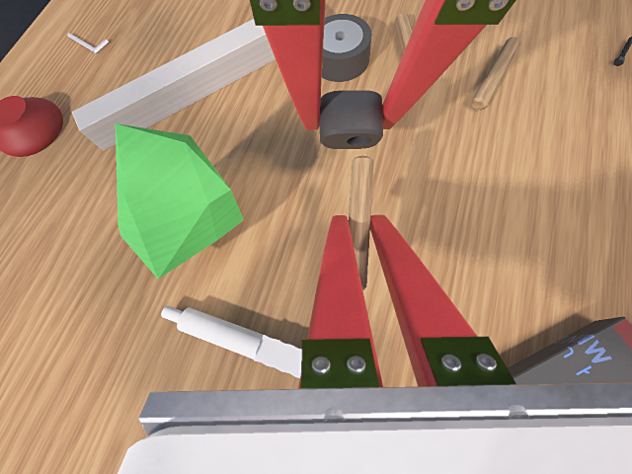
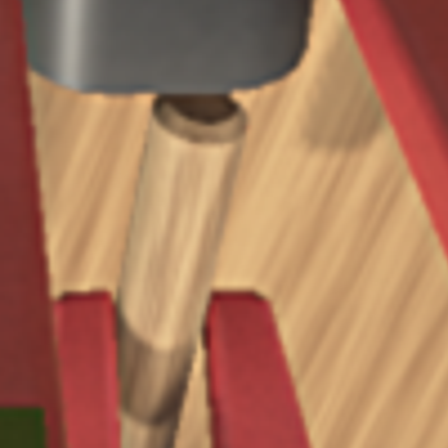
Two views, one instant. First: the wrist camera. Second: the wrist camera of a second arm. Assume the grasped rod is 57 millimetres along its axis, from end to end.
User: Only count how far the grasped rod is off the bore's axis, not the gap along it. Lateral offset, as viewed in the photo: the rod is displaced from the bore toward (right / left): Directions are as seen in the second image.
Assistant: Right
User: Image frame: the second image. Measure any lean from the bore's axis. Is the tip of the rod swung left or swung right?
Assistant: It's swung right.
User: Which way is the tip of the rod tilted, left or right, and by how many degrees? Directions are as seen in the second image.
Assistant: Right, 5 degrees
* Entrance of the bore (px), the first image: (359, 141)
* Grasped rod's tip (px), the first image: (363, 158)
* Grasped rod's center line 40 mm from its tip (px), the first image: (357, 248)
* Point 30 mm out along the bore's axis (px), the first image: (361, 207)
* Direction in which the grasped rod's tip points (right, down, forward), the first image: [0.07, -0.99, 0.10]
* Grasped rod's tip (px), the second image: (202, 102)
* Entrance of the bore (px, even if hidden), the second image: (193, 37)
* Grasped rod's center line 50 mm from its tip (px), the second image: (131, 442)
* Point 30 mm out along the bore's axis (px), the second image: (171, 263)
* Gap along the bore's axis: 8.0 mm
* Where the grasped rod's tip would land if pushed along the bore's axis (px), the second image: (209, 37)
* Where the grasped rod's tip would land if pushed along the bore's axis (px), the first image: (362, 140)
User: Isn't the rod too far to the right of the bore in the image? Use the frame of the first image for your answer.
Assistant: Yes
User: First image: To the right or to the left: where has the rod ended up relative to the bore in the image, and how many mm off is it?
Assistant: To the right, 1.5 mm
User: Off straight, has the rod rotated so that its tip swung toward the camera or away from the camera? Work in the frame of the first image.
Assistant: Away from the camera
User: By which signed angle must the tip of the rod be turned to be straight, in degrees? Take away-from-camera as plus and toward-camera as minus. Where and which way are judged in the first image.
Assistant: -2°
